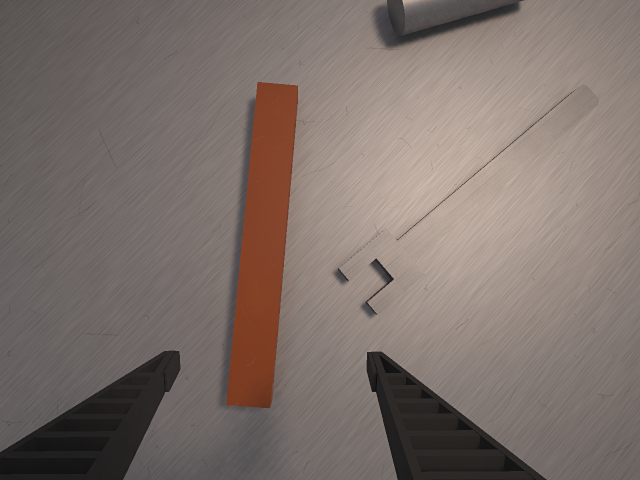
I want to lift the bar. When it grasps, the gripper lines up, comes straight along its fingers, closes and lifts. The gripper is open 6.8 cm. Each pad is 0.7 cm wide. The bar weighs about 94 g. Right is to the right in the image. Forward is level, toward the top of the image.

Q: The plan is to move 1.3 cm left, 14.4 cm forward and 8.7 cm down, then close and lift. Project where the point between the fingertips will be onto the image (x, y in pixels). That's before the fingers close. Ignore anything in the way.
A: (263, 86)

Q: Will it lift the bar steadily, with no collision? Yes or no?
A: No

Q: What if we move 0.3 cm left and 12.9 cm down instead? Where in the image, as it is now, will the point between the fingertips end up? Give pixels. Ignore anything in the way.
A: (280, 331)
